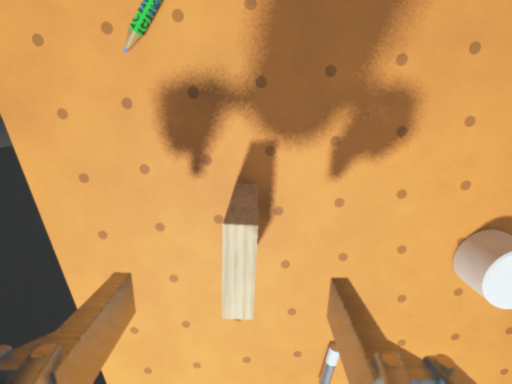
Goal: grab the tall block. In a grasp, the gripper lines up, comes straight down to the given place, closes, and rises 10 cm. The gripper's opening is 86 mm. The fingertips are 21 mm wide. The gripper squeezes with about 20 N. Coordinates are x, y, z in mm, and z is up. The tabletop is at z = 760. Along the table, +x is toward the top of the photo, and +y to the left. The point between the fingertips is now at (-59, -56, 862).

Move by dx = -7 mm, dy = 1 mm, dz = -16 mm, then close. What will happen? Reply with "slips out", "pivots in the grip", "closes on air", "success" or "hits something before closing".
closes on air

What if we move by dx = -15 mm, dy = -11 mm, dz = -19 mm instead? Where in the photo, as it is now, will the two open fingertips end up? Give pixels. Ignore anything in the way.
(173, 295) and (338, 299)

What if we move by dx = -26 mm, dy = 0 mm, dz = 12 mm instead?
(128, 363) and (331, 368)

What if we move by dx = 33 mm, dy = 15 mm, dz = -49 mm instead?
(137, 190) and (286, 194)

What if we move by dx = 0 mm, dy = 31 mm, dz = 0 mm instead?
(64, 292) and (258, 297)

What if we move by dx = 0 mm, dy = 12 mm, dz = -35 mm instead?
(139, 254) and (292, 257)

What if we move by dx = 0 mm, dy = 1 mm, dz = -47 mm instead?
(164, 244) and (307, 247)

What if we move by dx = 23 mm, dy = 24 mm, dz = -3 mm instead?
(72, 242) and (274, 247)
